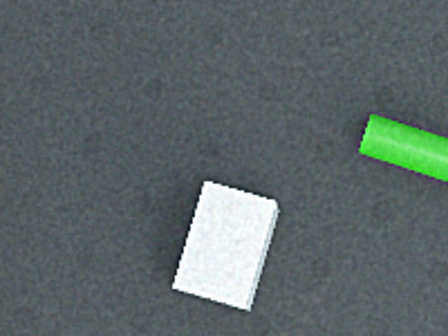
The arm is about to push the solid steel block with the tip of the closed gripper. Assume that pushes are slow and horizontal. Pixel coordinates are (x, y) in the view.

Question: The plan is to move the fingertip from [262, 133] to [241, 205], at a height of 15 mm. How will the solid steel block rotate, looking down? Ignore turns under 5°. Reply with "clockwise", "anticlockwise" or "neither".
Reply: neither
